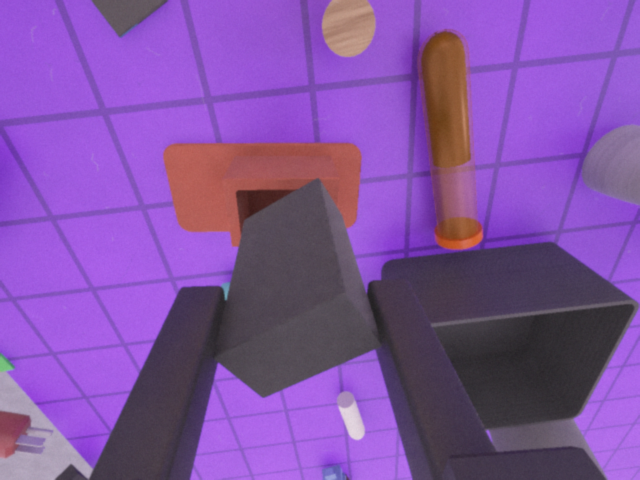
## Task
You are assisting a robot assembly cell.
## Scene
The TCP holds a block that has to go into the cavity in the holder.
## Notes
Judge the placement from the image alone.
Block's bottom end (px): (293, 218)
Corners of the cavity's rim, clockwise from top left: (235, 190), (328, 188), (326, 236), (241, 238)
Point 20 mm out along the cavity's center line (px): (282, 234)
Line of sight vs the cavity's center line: 25 deg
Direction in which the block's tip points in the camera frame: [-0.09, -0.53, 0.84]
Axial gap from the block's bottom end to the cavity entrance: 1 mm
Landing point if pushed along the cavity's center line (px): (293, 217)
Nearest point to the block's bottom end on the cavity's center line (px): (283, 215)
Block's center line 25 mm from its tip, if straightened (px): (294, 244)

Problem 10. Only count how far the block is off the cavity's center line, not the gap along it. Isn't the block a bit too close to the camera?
No

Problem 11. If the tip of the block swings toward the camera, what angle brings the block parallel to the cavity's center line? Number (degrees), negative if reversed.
-2

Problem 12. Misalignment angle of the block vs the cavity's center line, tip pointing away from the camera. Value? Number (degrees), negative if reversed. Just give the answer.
-2

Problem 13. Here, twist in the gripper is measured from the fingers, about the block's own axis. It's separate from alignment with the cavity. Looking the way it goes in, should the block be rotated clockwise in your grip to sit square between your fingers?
Yes

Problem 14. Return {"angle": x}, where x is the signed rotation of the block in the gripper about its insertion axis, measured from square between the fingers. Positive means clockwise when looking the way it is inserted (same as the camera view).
{"angle": -31}

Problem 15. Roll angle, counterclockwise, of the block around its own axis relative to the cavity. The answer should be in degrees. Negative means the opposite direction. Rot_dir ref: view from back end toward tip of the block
31

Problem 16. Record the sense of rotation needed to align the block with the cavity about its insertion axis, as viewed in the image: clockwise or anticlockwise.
clockwise
